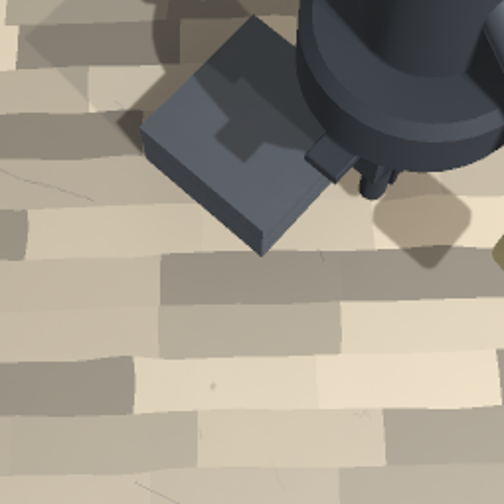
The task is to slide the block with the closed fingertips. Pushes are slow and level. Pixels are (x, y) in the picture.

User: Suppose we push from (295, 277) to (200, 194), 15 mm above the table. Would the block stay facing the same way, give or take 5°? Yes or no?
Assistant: No
